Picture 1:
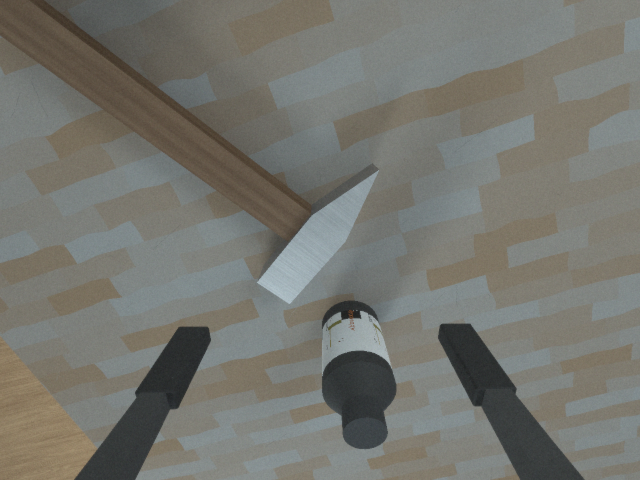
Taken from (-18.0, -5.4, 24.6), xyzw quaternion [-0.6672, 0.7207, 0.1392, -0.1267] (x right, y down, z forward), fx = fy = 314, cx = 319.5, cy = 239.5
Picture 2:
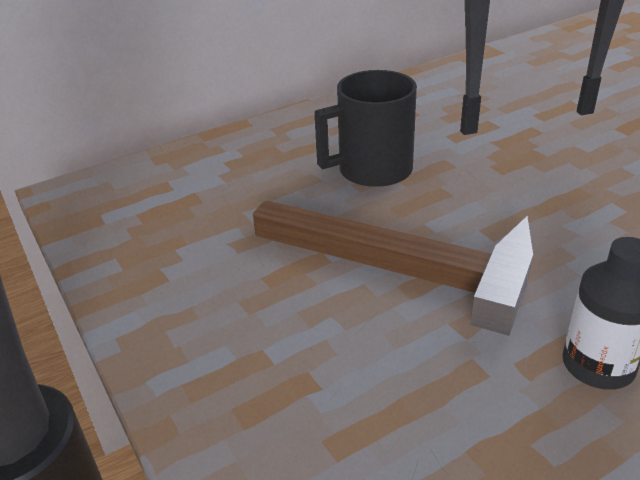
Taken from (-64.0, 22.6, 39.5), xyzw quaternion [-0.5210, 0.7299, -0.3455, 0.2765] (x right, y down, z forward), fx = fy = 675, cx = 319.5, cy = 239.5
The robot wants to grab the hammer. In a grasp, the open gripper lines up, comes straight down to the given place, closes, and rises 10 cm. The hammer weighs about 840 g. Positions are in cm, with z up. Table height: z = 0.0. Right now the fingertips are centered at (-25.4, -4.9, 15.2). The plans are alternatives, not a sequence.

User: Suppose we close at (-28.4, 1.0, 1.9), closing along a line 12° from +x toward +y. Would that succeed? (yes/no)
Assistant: no

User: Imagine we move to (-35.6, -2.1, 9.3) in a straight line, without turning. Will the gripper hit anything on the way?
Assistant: Yes.
